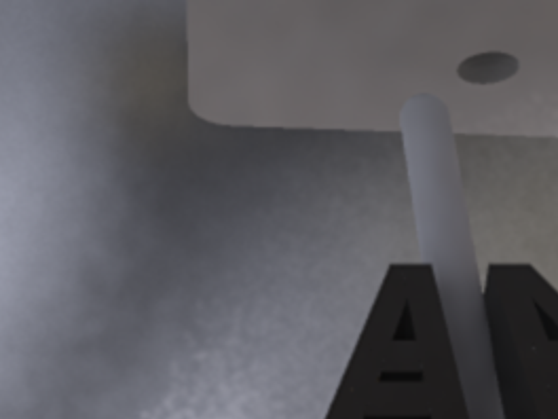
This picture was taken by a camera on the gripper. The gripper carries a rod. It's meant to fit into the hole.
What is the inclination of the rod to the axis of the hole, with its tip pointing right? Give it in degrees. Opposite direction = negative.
-3
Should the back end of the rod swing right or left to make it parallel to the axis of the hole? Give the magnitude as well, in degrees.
3° left
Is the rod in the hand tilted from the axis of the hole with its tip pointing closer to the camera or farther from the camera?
closer
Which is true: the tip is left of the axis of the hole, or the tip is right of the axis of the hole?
left
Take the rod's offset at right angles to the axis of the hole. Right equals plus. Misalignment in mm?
-7.6 mm
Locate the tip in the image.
[421, 96]
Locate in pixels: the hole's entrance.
[488, 68]
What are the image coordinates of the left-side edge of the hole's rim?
[457, 72]
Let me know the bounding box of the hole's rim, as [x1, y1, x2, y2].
[457, 51, 519, 84]
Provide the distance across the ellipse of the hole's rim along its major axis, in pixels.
63
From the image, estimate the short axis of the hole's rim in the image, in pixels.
31
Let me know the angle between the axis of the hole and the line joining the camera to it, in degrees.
60
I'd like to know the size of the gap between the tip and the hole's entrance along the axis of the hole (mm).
3.2
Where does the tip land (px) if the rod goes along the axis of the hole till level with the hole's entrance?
[418, 70]
